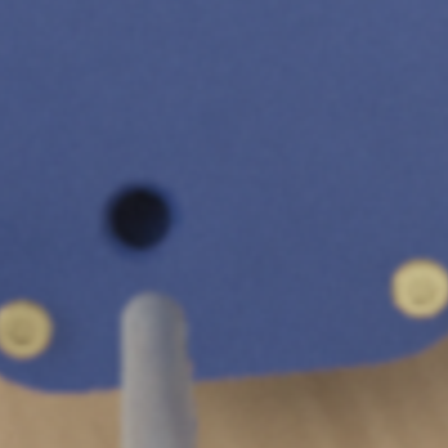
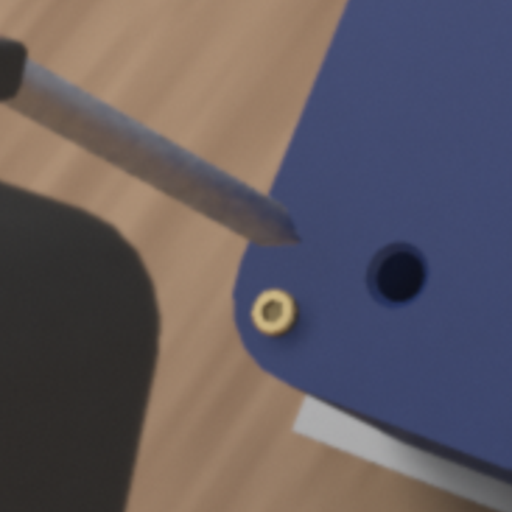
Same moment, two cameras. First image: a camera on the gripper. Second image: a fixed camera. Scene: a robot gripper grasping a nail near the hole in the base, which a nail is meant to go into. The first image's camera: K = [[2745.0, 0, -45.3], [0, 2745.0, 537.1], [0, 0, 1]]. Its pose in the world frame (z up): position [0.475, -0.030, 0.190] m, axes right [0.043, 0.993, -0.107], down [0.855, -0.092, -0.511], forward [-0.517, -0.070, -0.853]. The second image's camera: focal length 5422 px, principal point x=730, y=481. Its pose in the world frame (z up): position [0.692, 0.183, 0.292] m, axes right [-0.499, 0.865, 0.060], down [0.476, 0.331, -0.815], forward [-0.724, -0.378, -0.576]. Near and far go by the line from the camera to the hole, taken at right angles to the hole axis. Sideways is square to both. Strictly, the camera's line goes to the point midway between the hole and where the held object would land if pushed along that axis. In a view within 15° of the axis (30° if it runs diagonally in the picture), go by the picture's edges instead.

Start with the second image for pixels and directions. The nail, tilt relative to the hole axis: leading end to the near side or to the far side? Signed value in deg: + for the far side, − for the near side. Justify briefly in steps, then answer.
Leading end at x=297, y=240
30 mm back along its center line: x=140, y=151
If it were straight, that would be at x=146, y=154
The difference has a component of 6.4 px to the far side
At about 11.06 px/mm, that's 6.4 / 11.06 = 0.6 mm
Its tail end leans asin(0.6 / 30) = 1° that way, so its leading end points to the near side
=> -1
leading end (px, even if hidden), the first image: x=152, y=303
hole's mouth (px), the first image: x=141, y=221
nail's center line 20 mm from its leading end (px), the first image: x=156, y=376
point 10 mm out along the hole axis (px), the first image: x=145, y=248
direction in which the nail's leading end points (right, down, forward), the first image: [0.05, -0.30, 0.95]
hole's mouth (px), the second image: x=397, y=275
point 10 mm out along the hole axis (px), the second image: x=352, y=249
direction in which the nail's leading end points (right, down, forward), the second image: [0.34, 0.20, 0.92]
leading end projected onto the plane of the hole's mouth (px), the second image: x=389, y=293
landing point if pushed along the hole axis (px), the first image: x=143, y=244
